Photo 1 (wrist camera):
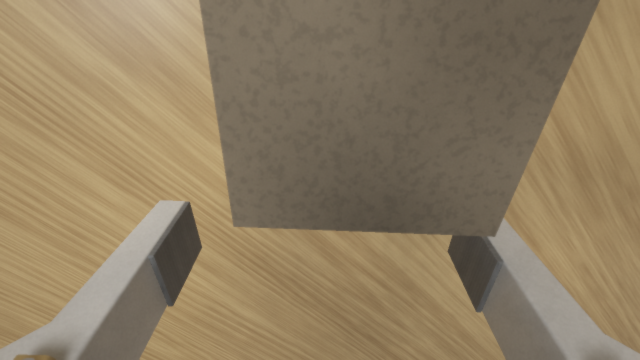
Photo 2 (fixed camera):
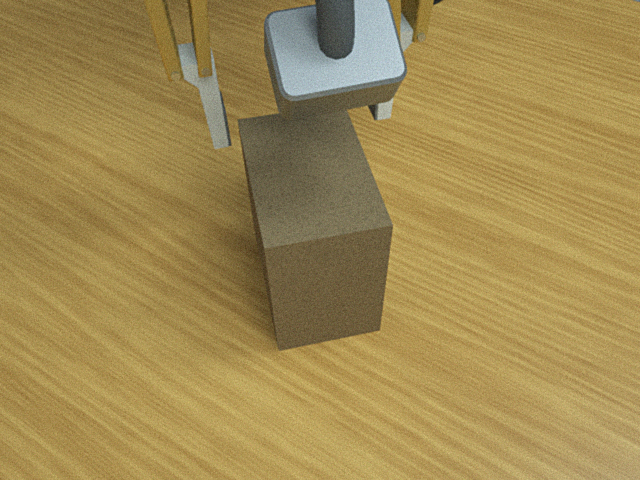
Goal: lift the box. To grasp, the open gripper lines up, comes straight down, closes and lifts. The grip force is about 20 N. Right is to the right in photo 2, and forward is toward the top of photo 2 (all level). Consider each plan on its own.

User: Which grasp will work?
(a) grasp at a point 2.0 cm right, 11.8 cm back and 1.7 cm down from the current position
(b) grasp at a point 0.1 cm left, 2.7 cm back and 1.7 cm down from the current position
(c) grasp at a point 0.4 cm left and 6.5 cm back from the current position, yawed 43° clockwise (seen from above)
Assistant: (b)

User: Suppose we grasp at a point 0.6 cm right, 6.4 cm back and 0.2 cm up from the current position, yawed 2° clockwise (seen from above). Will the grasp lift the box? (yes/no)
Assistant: yes

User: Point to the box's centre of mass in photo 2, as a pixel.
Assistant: (311, 228)

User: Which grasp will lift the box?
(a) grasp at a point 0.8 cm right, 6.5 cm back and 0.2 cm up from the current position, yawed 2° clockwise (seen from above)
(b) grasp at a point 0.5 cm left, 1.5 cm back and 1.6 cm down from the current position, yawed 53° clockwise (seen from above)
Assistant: (a)

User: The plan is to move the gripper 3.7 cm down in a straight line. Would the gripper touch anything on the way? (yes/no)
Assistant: no

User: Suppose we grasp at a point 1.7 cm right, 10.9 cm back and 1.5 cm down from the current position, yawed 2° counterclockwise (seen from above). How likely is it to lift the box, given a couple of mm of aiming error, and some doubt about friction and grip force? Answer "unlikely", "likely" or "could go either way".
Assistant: likely
